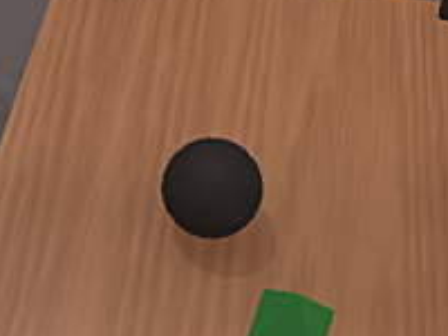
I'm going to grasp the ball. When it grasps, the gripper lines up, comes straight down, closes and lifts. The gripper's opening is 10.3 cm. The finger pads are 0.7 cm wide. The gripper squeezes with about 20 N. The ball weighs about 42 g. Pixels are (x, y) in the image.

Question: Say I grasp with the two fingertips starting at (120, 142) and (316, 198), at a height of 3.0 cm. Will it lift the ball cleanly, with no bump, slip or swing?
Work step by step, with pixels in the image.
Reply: Way in: clear.
The fingers overlap it by 2.0 cm from their tips.
Width at the pads: 4.8 cm
Once gripped, the pads press on it about 15° from head-on.
Weight: about 42 g
Center of mass: (212, 188), 0.8 cm horizontally from the middle of where it's gripped
The pads can hold that.
Answer: Yes
